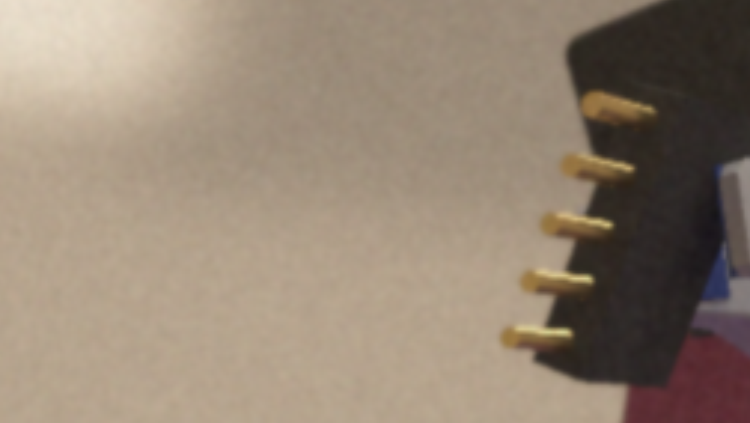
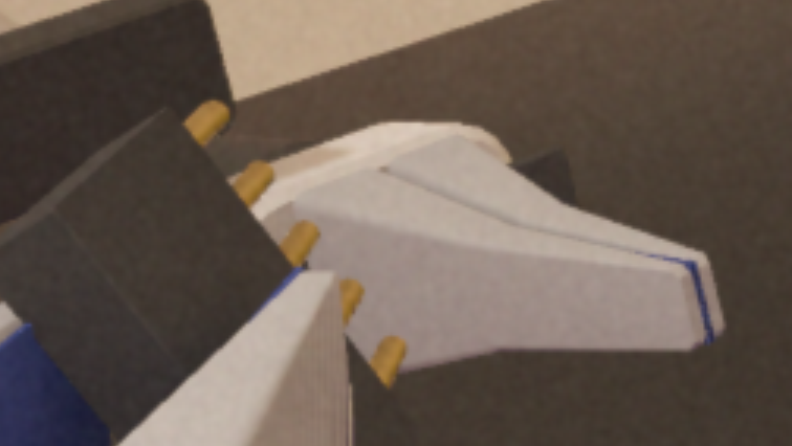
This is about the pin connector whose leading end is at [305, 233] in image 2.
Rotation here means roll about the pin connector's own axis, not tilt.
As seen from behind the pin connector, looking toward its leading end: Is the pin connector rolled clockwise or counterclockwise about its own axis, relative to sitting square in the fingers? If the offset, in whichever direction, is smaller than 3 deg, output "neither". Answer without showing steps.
Counterclockwise

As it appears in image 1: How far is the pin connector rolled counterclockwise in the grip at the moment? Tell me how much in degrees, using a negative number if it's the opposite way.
-30

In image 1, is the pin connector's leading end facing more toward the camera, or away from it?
Toward

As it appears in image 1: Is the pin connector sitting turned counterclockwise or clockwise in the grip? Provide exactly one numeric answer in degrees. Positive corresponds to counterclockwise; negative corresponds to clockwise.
-30

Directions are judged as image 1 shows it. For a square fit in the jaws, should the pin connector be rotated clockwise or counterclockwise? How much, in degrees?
30 deg counterclockwise
